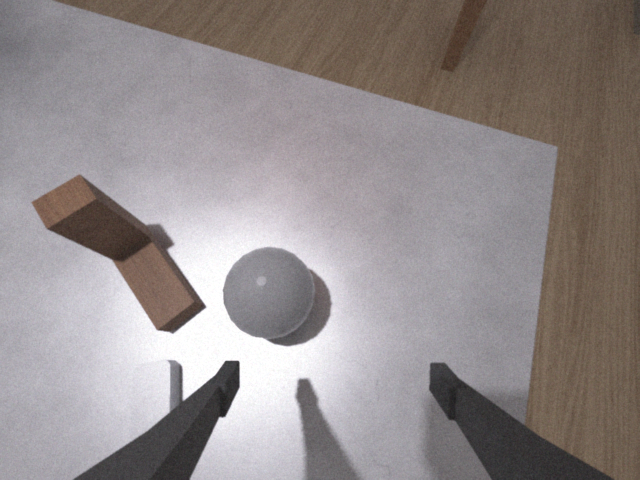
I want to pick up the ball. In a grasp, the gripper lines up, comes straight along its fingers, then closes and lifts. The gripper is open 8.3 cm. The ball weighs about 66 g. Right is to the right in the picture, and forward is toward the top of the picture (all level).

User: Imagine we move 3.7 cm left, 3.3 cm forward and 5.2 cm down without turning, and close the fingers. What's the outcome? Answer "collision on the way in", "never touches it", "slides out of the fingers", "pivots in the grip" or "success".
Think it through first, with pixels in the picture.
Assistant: Open fingertips: (208, 313) and (337, 314)
Their height above the table: 2.9 cm
Way in: clear.
The fingers overlap it by 2.3 cm from their tips.
Width at the pads: 5.5 cm
Once gripped, the pads press on it about 20° from head-on.
Weight: about 66 g
Center of mass: (269, 291)
The pads can hold that.
Answer: success

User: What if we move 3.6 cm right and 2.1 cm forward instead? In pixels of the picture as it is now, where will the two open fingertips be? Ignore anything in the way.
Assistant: (323, 324) and (500, 326)

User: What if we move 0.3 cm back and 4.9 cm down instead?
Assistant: (260, 374) and (400, 376)

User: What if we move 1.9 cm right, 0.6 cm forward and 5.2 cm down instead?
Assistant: (293, 358) and (429, 360)

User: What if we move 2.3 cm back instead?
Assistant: (235, 435) and (436, 437)

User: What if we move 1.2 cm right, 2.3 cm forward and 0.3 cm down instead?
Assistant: (272, 321) and (445, 323)

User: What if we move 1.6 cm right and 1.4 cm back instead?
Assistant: (274, 411) and (470, 414)

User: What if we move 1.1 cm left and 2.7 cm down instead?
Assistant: (232, 371) and (390, 373)

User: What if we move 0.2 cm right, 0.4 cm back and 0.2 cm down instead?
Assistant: (245, 383) and (432, 386)
